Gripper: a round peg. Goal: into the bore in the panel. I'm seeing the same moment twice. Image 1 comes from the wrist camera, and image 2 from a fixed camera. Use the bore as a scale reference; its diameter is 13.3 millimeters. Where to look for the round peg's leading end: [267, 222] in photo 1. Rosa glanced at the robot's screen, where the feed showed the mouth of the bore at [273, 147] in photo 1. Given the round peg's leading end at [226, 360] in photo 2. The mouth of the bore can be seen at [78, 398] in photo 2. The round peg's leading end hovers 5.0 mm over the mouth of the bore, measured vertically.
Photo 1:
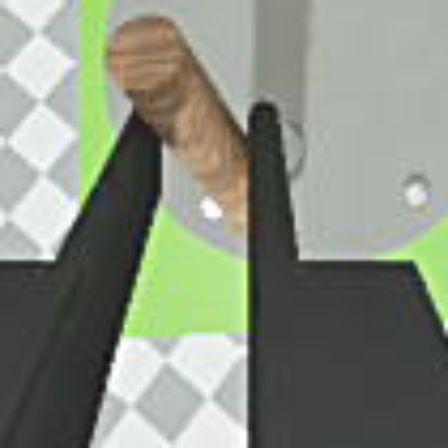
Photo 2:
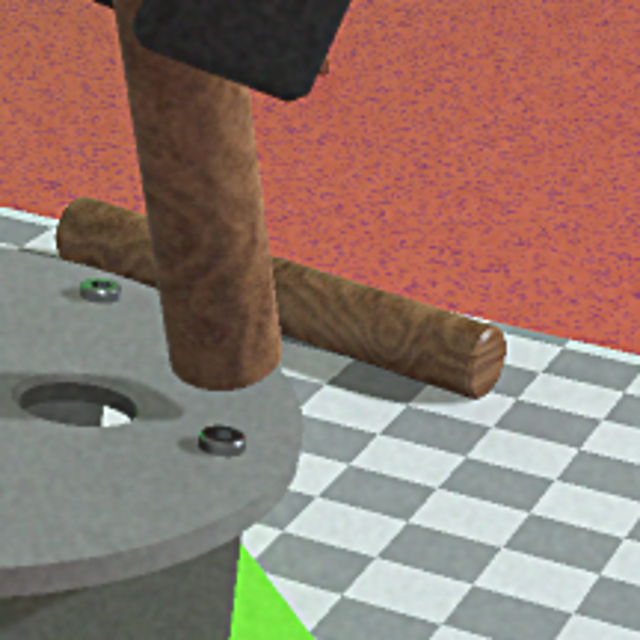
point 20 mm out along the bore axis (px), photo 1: [271, 139]
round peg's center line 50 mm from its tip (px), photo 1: [203, 134]
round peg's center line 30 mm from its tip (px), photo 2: [194, 133]
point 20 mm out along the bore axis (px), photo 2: [94, 229]
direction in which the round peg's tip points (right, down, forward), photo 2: [0.20, 0.82, 0.54]
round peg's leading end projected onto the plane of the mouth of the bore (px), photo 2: [221, 402]
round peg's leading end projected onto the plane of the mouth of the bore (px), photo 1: [268, 223]
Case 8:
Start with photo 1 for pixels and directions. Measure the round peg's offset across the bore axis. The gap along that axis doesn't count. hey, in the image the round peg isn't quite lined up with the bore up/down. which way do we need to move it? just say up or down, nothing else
up
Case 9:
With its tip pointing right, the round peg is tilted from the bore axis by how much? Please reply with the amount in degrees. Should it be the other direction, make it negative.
11.5
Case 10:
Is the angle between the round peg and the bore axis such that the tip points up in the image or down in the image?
down
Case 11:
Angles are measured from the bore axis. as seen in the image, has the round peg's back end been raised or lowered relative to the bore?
it's been raised.
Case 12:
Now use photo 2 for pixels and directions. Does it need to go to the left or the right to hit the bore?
left
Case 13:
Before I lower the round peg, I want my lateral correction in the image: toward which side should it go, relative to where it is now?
The left.
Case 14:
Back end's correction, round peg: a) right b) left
a
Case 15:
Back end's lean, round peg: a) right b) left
b
